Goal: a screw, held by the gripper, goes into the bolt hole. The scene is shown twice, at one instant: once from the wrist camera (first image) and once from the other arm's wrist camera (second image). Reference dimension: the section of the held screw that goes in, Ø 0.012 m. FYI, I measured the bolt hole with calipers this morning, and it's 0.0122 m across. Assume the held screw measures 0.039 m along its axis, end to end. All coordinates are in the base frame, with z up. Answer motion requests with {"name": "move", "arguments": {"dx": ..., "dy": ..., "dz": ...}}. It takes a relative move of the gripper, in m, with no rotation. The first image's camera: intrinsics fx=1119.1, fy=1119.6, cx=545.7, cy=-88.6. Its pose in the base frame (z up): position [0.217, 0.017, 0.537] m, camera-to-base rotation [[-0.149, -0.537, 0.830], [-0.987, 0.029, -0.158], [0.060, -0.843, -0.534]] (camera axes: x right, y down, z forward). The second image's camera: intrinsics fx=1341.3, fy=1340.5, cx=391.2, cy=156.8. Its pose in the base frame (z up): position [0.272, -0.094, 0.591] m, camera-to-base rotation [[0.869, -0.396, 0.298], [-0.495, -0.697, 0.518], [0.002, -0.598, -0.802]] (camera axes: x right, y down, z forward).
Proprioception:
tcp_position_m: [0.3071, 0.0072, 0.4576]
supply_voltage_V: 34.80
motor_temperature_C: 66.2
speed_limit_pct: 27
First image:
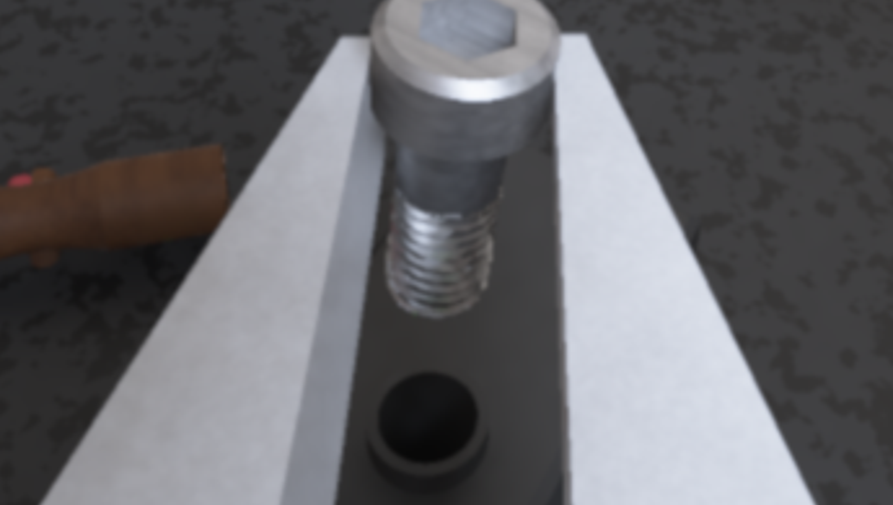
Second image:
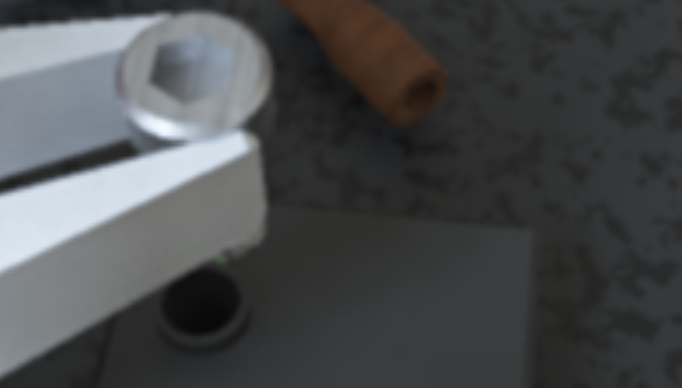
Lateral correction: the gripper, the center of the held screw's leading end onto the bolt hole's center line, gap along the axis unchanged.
{"name": "move", "arguments": {"dx": -0.0055, "dy": 0.0012, "dz": 0.0000}}
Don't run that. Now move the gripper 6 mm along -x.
{"name": "move", "arguments": {"dx": -0.0060, "dy": 0.0000, "dz": 0.0000}}
